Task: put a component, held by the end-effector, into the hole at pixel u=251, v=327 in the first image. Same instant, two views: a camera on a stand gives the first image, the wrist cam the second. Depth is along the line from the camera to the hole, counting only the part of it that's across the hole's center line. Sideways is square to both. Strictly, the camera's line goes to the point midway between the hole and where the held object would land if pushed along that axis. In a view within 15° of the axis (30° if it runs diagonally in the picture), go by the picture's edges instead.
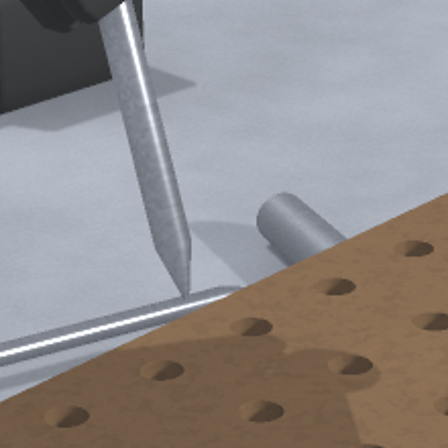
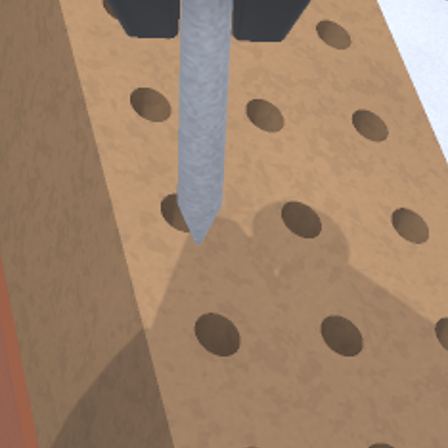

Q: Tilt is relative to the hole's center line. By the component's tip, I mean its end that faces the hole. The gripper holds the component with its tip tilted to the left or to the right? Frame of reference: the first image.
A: The tip is tilted to the right.
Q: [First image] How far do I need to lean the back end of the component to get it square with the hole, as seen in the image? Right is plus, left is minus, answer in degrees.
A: 12°
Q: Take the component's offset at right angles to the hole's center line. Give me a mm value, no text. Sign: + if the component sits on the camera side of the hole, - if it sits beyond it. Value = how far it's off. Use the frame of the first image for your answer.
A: 3.4
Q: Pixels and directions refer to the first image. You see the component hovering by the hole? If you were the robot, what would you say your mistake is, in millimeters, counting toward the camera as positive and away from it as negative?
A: +3.4 mm
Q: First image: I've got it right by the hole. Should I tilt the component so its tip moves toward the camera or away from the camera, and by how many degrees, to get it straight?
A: Tip away from the camera, 20°
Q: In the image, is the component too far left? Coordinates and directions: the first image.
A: Yes
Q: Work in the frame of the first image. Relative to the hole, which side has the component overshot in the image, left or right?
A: Left
